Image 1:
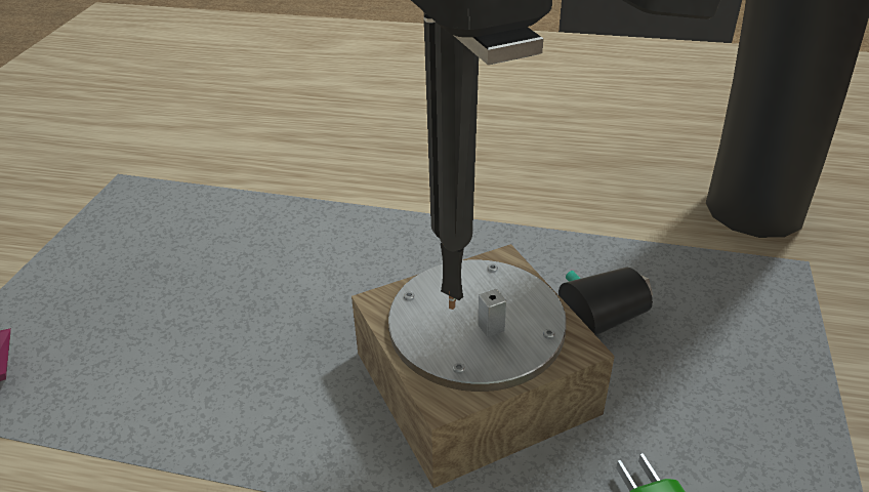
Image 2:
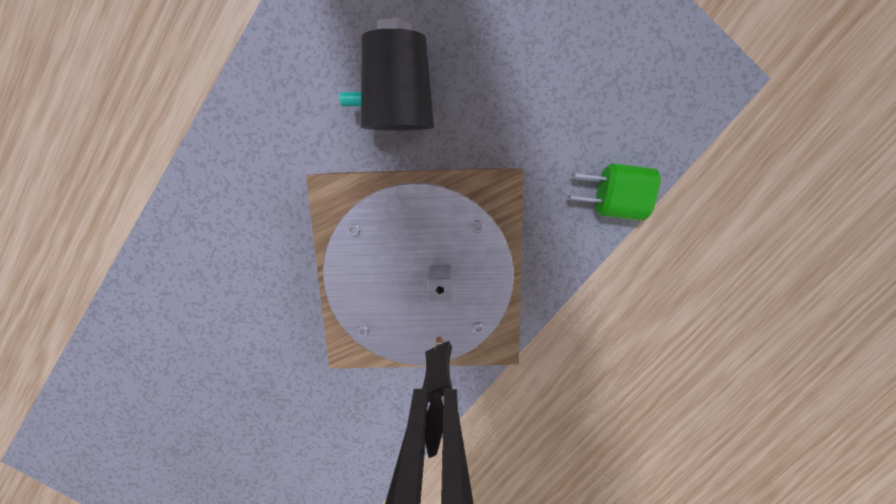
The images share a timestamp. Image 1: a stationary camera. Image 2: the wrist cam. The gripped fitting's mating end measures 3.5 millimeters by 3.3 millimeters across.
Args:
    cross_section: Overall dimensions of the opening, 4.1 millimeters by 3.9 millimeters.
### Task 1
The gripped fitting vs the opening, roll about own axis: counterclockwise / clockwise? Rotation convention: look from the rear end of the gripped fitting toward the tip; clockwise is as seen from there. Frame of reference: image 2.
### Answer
counterclockwise

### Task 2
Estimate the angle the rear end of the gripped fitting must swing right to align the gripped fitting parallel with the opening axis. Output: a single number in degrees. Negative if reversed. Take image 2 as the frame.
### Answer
0

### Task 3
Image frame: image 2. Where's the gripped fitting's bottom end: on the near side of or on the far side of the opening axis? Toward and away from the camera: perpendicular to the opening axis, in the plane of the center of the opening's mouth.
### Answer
far side

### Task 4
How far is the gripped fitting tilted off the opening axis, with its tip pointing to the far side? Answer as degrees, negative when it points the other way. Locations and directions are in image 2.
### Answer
0
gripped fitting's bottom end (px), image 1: (452, 307)
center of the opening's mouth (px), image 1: (492, 297)
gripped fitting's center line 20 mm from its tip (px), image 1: (452, 276)
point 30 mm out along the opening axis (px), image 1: (494, 251)
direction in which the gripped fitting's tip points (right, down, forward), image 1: [0.01, 0.78, 0.63]
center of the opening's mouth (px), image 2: (439, 290)
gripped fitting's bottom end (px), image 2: (439, 339)
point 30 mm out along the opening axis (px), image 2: (437, 319)
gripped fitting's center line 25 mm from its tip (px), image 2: (437, 371)
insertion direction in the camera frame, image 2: [0.00, -0.24, 0.97]
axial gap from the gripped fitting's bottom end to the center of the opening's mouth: 1.9 mm
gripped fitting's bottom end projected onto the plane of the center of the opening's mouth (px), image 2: (439, 337)
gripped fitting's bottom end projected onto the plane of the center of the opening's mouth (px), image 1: (452, 310)

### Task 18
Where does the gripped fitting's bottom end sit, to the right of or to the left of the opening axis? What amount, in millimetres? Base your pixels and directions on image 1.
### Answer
left, 20.2 mm

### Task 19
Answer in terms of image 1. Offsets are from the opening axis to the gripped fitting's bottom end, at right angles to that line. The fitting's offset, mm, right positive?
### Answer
-20.2 mm
